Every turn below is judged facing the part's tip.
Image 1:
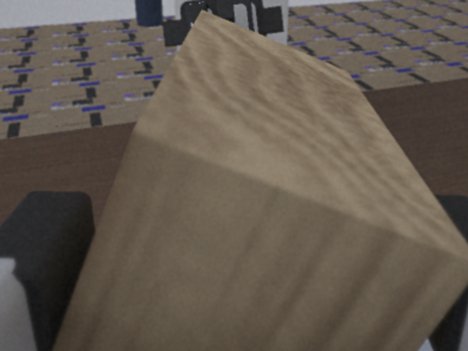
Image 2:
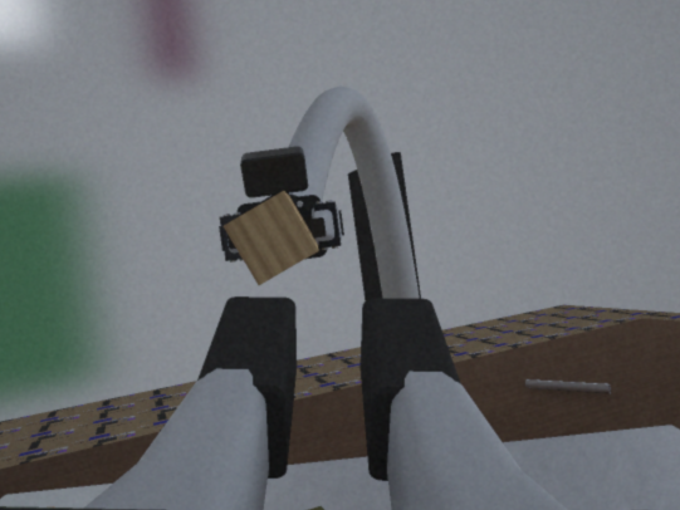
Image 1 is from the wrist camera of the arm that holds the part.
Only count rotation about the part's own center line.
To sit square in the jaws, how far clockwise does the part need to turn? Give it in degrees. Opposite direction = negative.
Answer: 23
